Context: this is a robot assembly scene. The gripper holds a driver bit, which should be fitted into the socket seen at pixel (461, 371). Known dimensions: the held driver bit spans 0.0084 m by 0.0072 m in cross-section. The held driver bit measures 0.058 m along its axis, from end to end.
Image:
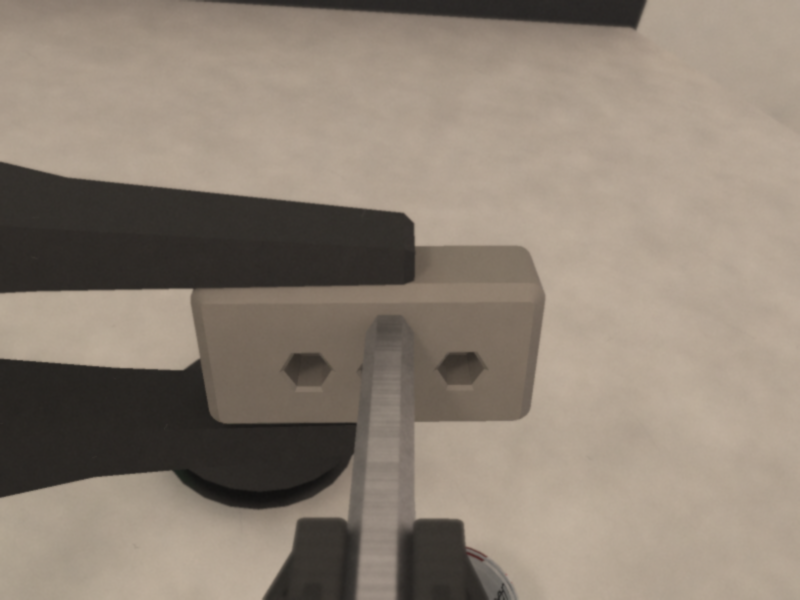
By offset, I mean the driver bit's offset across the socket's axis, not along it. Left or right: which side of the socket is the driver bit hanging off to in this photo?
left
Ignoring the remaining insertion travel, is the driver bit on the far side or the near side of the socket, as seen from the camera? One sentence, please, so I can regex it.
It is on the near side.
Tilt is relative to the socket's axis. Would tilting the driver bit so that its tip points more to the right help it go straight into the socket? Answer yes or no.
no
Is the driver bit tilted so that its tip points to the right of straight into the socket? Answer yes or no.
yes
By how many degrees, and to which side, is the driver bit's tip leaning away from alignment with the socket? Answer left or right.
2 degrees, right
